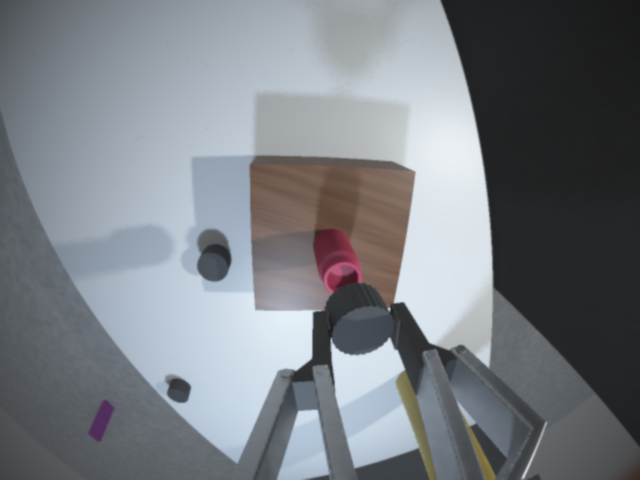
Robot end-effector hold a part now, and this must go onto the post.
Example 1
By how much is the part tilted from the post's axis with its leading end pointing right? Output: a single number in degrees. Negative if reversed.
-2

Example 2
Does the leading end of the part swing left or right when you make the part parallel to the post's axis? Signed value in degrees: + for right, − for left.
2
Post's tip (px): (342, 279)
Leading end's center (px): (353, 307)
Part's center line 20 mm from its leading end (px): (362, 328)
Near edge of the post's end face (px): (337, 263)
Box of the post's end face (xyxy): [324, 262, 361, 295]
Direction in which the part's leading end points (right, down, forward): [-0.15, -0.39, 0.91]
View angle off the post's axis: 32°
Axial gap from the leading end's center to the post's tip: 37 mm
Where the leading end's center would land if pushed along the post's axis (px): (342, 277)
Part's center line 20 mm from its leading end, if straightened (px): (360, 328)
